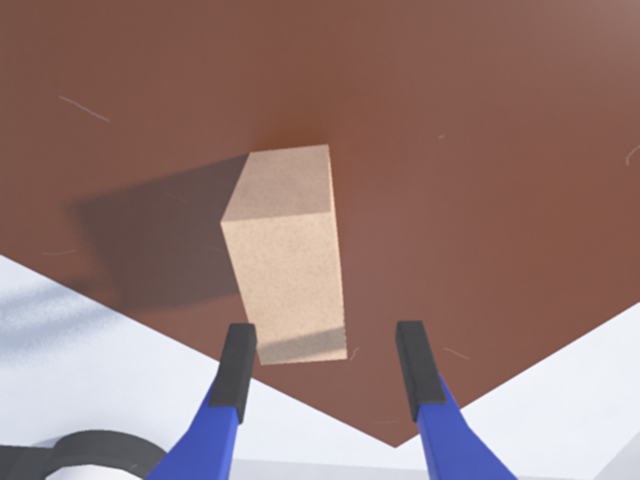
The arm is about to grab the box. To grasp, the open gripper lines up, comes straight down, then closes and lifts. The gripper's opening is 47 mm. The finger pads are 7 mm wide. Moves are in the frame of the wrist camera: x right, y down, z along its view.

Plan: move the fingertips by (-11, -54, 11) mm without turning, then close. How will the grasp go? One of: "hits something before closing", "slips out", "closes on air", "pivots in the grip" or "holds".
holds
